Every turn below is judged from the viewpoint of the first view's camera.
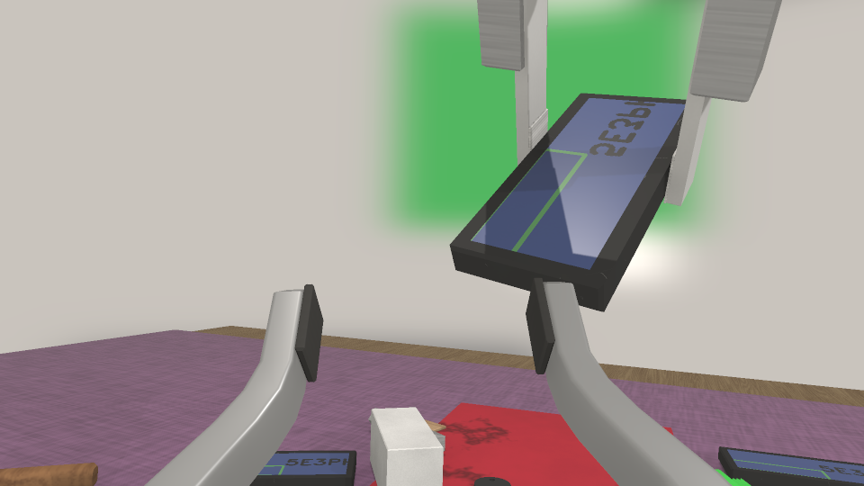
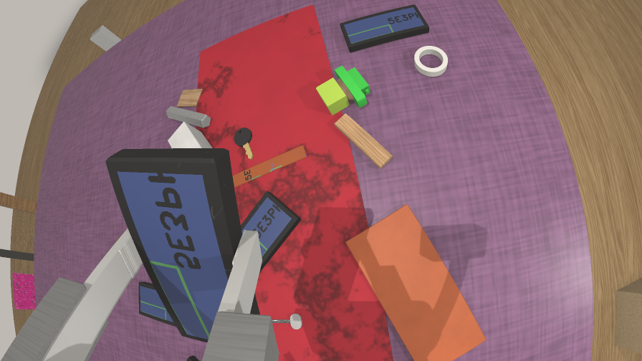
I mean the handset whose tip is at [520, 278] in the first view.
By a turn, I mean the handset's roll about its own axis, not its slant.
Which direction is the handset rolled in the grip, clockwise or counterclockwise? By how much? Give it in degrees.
Counterclockwise, 5°

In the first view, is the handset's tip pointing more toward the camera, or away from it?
Toward

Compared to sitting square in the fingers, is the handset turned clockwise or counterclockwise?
Counterclockwise
